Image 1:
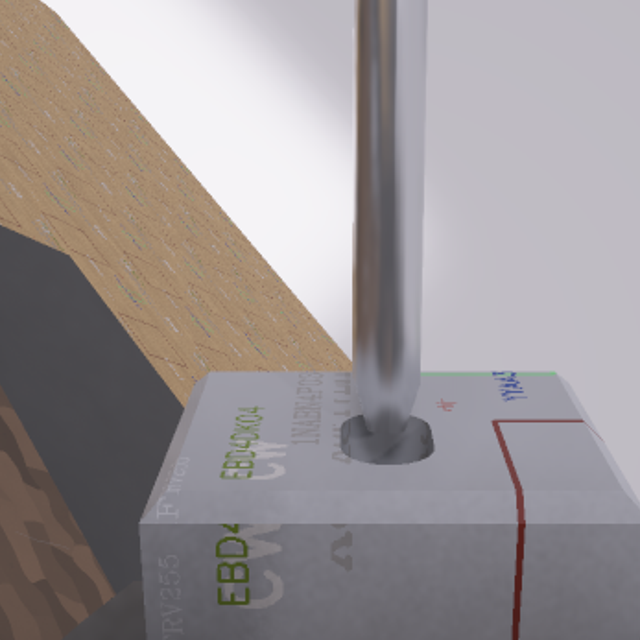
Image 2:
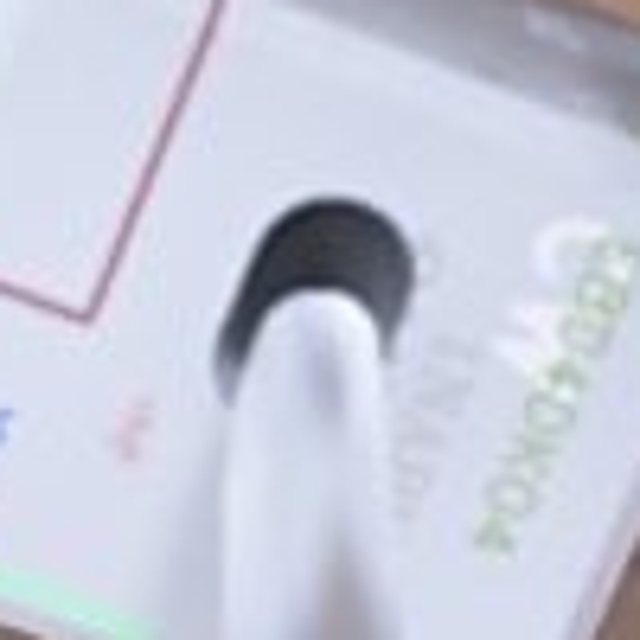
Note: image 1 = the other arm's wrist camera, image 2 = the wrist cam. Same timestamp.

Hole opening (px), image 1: (386, 437)
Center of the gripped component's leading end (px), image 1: (384, 424)
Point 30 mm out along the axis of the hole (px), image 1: (391, 44)
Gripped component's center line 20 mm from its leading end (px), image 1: (388, 174)
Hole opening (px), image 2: (313, 319)
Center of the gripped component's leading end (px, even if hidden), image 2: (300, 357)
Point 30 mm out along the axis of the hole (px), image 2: (358, 552)
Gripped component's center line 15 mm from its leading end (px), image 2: (305, 496)
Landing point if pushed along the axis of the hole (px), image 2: (300, 354)
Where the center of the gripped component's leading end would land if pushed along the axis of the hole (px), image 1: (384, 429)
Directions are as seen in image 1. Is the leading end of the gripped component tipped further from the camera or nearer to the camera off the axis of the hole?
Nearer
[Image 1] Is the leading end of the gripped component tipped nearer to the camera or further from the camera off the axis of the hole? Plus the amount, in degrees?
5 degrees nearer
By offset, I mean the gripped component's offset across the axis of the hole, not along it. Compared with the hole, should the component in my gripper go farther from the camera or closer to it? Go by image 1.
It should go closer to the camera.
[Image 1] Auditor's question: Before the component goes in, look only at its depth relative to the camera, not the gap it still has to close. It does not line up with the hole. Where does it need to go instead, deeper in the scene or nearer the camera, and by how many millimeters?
Nearer the camera, 1.7 mm
